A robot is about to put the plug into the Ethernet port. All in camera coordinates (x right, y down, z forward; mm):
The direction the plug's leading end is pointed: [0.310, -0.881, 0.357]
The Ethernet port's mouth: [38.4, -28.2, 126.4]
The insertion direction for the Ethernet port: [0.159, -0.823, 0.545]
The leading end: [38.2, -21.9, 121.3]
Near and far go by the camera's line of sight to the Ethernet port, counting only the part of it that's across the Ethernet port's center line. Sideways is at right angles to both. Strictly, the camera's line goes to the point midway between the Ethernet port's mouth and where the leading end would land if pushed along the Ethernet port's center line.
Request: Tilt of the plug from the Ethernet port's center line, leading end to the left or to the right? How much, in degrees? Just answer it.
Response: 12 degrees right
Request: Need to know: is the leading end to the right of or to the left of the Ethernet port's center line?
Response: Right
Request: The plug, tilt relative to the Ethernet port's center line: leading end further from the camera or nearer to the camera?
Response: Nearer
